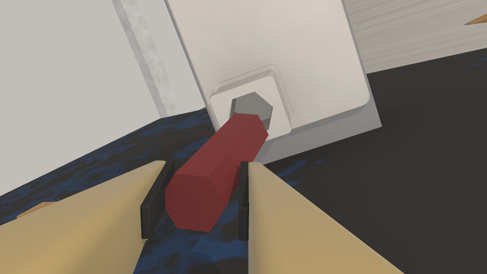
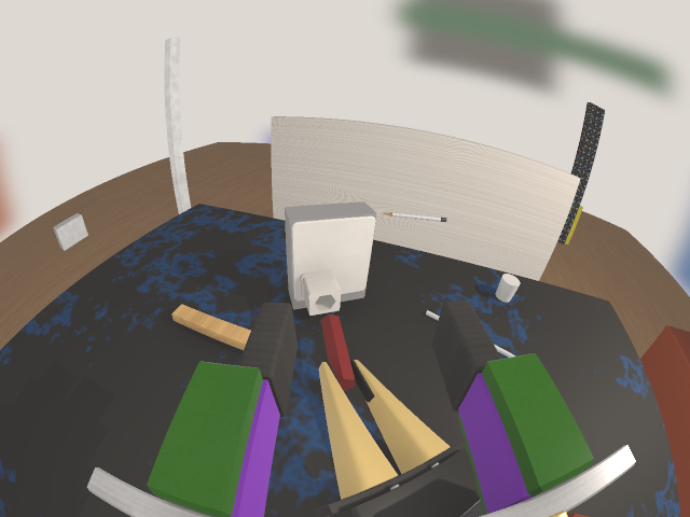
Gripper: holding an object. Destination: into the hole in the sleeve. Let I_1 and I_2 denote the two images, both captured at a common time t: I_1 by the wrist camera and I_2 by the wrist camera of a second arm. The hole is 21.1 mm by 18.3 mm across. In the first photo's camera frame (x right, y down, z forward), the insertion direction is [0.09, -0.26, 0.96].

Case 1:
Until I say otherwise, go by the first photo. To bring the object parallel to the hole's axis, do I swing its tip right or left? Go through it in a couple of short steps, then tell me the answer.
Tip at (246, 133)
50 mm back along its center line: (209, 181)
If it were straight, that would be at (232, 176)
The difference has a component of 23.4 px left
At about 3.42 px/mm, that's 23.4 / 3.42 = 6.8 mm
Its tail end leans asin(6.8 / 50) = 8° that way, so its tip points right
Answer: left

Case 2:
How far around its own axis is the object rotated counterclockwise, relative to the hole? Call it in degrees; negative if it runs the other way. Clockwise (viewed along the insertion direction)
-21

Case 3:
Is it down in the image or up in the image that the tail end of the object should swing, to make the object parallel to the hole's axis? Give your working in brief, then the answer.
Tip at (246, 133)
50 mm back along its center line: (209, 181)
If it were straight, that would be at (232, 176)
The difference has a component of 5.9 px down in the image
At about 3.24 px/mm, that's 5.9 / 3.24 = 1.8 mm
Its tail end leans asin(1.8 / 50) = 2° that way, so its tip points up in the image
Answer: up

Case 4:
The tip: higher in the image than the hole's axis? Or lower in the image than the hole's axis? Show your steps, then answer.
Tip at (246, 133), hole at (250, 114)
Gap along the axis ≈ 21.4 mm
Pushed straight in, it lands at (250, 120)
Its miss has a component of 6.2 px down in the image
Scale that way ≈ 2.2 px/mm
Offset = 6.2 / 2.2 = 2.8 mm
Answer: lower
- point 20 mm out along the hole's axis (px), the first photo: (246, 125)
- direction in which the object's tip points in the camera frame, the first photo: [0.22, -0.29, 0.93]
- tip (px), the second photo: (330, 321)
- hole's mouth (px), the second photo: (325, 302)
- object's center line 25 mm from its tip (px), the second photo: (335, 343)
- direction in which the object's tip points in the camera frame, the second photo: [-0.19, -0.54, 0.82]
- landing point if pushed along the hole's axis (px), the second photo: (323, 305)

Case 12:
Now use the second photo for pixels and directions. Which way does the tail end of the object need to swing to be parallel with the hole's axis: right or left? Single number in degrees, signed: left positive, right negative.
-8

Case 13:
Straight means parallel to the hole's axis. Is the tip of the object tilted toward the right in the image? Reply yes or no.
yes
